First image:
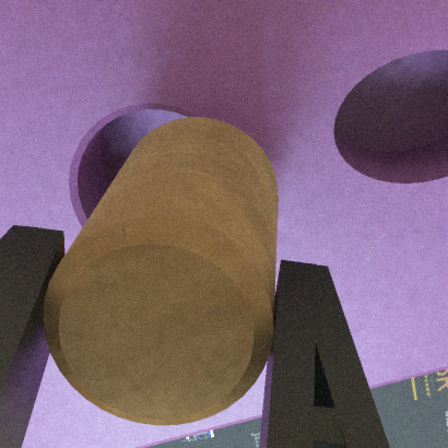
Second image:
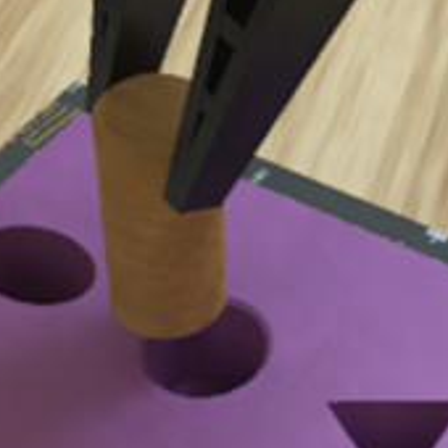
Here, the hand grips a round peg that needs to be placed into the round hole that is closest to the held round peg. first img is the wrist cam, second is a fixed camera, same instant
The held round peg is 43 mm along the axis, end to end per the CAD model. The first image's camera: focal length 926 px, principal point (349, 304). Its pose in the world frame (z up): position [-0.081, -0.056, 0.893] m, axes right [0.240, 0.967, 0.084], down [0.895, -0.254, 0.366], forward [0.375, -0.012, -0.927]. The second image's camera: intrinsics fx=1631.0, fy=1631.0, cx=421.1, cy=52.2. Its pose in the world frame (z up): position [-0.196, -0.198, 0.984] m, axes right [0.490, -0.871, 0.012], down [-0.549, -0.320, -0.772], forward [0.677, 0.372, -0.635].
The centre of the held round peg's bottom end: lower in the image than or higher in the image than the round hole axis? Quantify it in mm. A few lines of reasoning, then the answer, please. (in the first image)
Leading end at (201, 191), round hole at (156, 189)
Gap along the axis ≈ 7.3 mm
Pushed straight in, it lands at (205, 177)
Its miss has a component of 11.4 px up in the image
Scale that way ≈ 7.32 px/mm
Offset = 11.4 / 7.32 = 1.6 mm
So: Higher, 1.6 mm

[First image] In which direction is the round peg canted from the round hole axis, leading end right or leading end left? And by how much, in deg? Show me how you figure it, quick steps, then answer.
Leading end at (201, 191)
30 mm back along its center line: (174, 277)
If it were straight, that would be at (181, 269)
The difference has a component of 7.6 px left
At about 10.46 px/mm, that's 7.6 / 10.46 = 0.7 mm
Its back end leans asin(0.7 / 30) = 1° that way, so its leading end points right
So: Right, 1°

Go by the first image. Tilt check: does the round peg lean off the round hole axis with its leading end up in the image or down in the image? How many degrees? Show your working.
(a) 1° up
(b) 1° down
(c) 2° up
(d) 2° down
Leading end at (201, 191)
30 mm back along its center line: (174, 277)
If it were straight, that would be at (181, 269)
The difference has a component of 8.3 px down in the image
At about 9.77 px/mm, that's 8.3 / 9.77 = 0.8 mm
Its back end leans asin(0.8 / 30) = 2° that way, so its leading end points up in the image
So: c
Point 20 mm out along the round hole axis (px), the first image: (137, 233)
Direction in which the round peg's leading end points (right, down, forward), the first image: [-0.06, -0.39, 0.92]
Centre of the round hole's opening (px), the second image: (205, 345)
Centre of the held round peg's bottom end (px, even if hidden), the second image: (169, 300)
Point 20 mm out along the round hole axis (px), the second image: (196, 263)
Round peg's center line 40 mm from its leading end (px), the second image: (156, 122)
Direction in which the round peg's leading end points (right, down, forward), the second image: [-0.05, 0.77, 0.63]
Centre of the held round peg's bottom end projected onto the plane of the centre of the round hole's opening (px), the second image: (172, 329)
